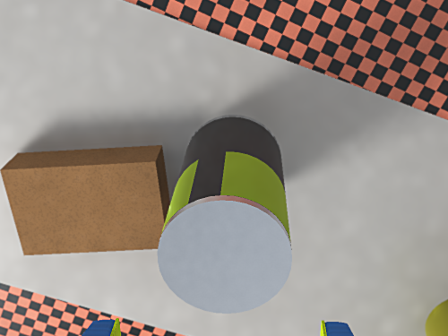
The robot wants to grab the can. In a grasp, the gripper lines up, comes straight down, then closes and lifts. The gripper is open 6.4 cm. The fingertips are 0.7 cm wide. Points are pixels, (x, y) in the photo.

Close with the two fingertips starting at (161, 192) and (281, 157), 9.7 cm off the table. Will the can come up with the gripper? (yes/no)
no
